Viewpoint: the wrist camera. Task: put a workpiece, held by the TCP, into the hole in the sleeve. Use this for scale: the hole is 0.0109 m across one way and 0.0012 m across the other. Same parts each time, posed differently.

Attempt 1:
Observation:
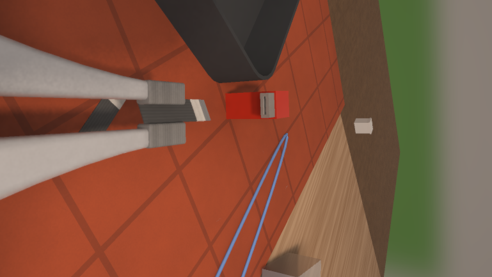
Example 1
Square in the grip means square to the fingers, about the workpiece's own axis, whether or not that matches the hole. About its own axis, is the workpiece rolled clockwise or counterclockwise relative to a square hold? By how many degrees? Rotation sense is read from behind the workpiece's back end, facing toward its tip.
Counterclockwise, 22°
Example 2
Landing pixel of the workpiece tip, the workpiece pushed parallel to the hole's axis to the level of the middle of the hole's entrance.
(267, 105)

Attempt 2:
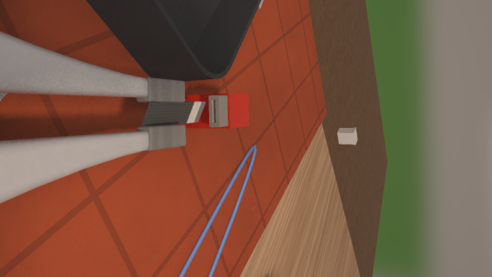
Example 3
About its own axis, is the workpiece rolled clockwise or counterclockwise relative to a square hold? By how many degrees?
Clockwise, 26°
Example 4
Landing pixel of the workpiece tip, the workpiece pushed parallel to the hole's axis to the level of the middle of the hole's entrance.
(211, 111)

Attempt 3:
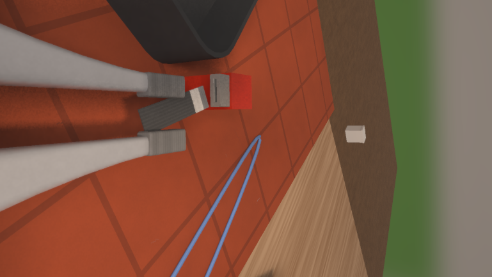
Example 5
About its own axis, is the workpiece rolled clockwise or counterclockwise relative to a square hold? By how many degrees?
Counterclockwise, 6°
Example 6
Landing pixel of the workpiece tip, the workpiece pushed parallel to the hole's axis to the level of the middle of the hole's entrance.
(211, 96)

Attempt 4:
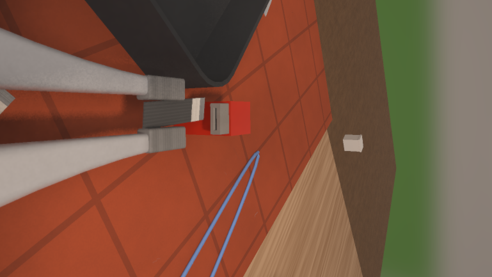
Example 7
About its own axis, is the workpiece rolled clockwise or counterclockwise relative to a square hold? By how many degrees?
Clockwise, 8°
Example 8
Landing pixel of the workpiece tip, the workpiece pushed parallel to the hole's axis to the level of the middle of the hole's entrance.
(216, 108)

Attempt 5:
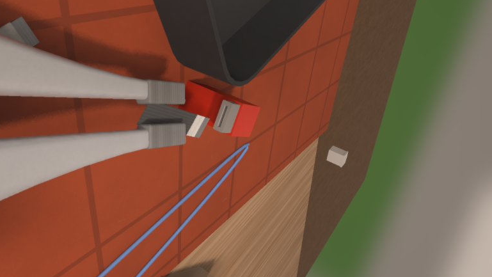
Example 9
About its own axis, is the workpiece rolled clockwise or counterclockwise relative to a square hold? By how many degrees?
Clockwise, 29°
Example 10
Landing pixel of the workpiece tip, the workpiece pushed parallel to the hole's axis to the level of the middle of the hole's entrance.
(217, 128)

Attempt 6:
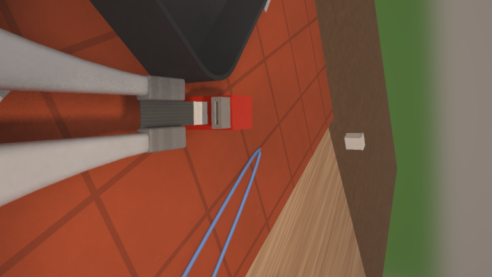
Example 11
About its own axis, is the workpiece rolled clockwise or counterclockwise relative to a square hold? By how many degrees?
0°
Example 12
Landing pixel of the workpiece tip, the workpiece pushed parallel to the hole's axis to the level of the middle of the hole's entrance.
(216, 112)

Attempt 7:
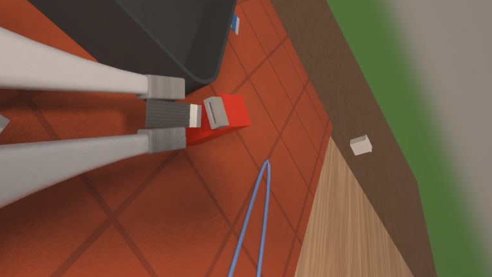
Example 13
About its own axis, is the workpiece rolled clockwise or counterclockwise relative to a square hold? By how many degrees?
Clockwise, 3°
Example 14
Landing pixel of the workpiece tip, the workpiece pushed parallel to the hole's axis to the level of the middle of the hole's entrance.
(213, 116)

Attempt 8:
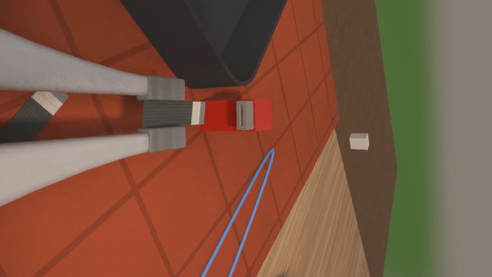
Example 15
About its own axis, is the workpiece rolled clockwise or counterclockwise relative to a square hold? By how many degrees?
Clockwise, 7°
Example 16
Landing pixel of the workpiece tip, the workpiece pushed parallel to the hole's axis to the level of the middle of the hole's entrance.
(235, 112)
